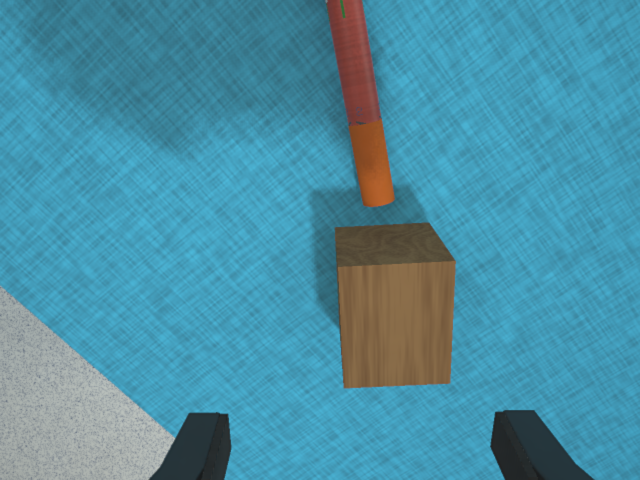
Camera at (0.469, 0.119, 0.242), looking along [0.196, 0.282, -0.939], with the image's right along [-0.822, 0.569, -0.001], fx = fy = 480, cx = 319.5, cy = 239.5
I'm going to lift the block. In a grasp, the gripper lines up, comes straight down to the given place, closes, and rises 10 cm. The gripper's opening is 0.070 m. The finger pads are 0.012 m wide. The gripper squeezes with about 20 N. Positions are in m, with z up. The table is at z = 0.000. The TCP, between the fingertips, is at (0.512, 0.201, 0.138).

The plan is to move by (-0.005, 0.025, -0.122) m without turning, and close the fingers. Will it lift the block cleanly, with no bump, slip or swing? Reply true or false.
true

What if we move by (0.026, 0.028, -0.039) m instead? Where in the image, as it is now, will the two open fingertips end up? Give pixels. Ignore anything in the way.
(240, 437) and (429, 435)

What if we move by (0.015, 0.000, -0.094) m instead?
(241, 297) and (394, 296)
